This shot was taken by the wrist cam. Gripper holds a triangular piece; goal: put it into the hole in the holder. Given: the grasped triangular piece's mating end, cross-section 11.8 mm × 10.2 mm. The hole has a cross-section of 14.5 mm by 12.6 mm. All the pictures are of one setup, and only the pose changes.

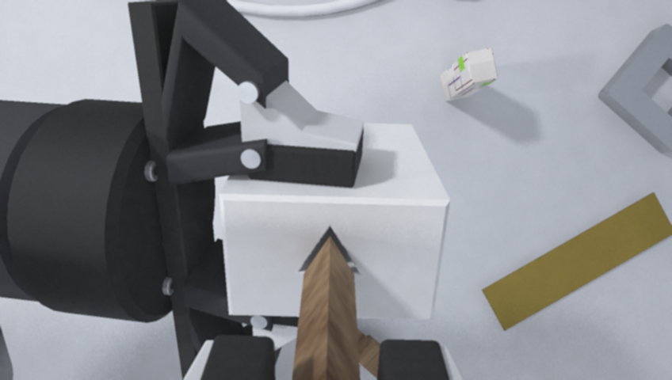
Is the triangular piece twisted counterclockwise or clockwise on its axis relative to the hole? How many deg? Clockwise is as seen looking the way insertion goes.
0.0°
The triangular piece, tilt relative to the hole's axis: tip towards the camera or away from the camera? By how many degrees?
0.0°
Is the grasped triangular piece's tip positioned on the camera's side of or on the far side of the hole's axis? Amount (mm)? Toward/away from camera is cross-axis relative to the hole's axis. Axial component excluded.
0.0 mm

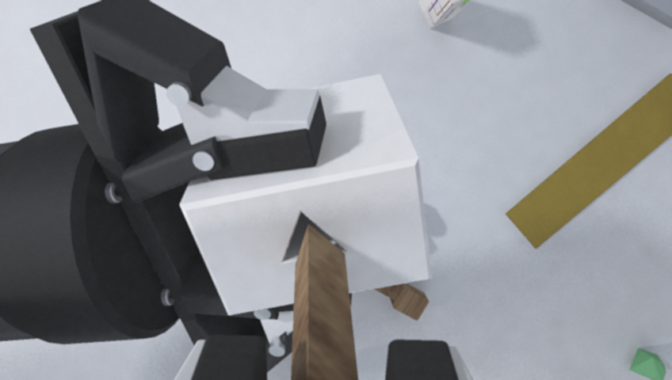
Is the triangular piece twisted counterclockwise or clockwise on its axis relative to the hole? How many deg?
Counterclockwise, 2.2°
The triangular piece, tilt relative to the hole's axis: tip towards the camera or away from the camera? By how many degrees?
0.0°
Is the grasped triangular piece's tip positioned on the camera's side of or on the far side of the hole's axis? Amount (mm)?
Far side, 1.5 mm

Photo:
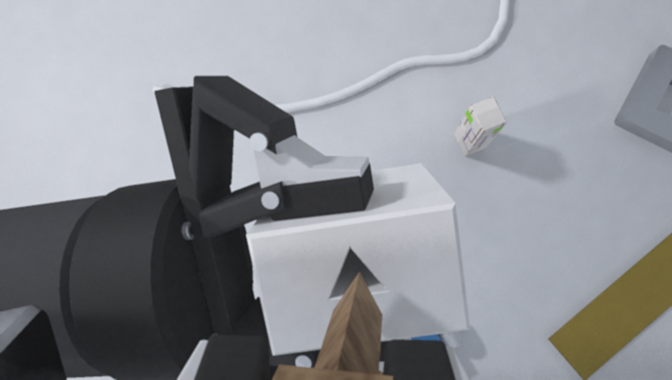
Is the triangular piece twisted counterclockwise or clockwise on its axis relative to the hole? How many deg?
Clockwise, 11.5°
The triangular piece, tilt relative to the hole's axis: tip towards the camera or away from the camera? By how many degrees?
Away, 3.6°
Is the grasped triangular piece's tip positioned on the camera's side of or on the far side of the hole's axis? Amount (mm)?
Far side, 2.5 mm

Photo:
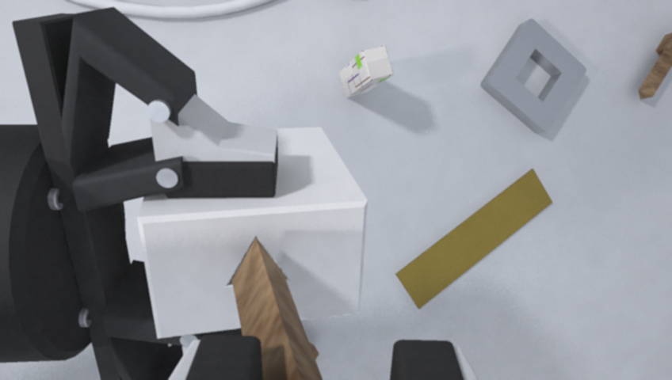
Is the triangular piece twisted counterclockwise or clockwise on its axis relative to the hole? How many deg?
0.0°
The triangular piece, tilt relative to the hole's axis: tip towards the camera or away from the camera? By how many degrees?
Towards, 0.2°
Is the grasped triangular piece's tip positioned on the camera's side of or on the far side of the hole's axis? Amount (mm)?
Camera's side, 3.7 mm
